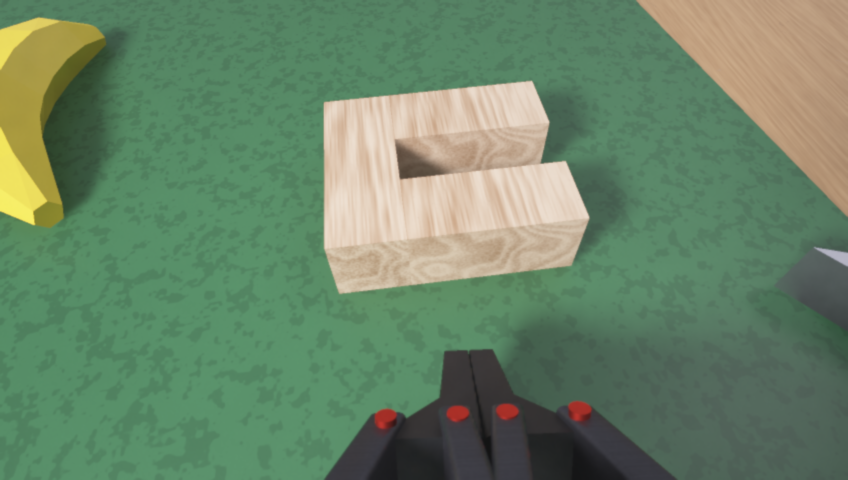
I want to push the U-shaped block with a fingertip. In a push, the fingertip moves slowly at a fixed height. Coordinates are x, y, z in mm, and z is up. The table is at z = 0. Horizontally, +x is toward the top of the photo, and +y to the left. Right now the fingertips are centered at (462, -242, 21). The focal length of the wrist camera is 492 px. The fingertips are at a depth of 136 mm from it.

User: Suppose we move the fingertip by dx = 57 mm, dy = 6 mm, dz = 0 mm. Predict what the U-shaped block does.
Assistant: It slides along with almost no turn.
